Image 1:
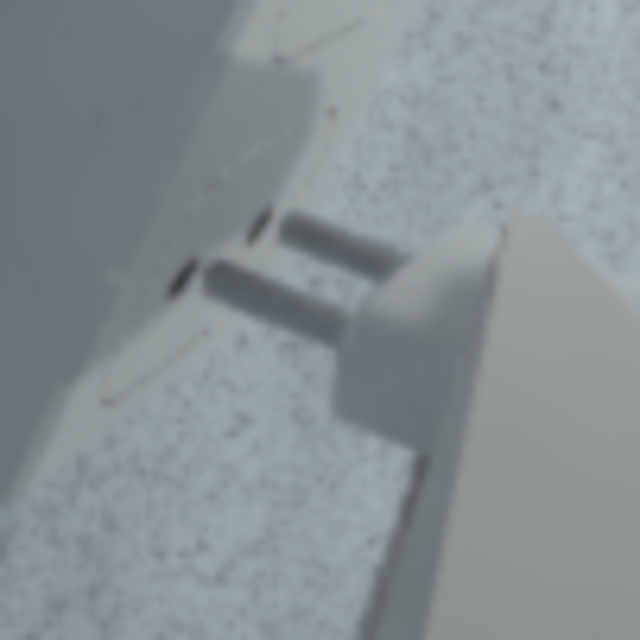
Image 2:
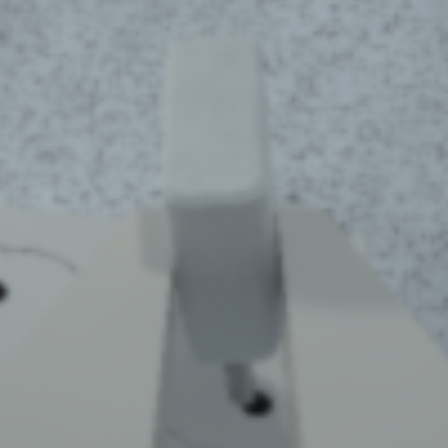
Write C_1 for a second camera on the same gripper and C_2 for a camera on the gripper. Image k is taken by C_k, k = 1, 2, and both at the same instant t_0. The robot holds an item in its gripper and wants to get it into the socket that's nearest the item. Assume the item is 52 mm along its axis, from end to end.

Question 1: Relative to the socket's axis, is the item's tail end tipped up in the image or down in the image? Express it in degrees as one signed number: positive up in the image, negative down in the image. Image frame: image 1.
11
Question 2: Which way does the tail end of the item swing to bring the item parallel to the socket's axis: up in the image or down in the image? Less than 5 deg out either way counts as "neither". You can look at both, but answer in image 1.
Down
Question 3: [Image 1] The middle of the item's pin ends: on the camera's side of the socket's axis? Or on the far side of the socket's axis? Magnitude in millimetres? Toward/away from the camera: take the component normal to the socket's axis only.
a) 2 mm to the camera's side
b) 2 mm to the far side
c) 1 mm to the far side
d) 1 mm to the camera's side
a
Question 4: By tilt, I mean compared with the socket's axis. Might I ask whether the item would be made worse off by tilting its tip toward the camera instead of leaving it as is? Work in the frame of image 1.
No
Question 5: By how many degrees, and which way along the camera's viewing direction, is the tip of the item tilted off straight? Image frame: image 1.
6° away from the camera
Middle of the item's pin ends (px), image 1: (248, 249)
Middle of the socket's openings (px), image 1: (222, 252)
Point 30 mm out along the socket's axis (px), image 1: (453, 407)
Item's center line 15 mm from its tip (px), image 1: (374, 300)
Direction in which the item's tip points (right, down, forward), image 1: [-0.92, -0.34, 0.22]
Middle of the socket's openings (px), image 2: (253, 357)
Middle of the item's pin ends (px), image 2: (241, 349)
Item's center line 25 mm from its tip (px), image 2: (229, 244)
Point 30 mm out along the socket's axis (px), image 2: (286, 232)
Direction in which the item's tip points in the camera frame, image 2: [0.08, 0.78, 0.62]
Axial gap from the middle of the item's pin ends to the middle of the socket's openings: 3 mm
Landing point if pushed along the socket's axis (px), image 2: (239, 359)
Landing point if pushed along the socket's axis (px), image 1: (228, 236)
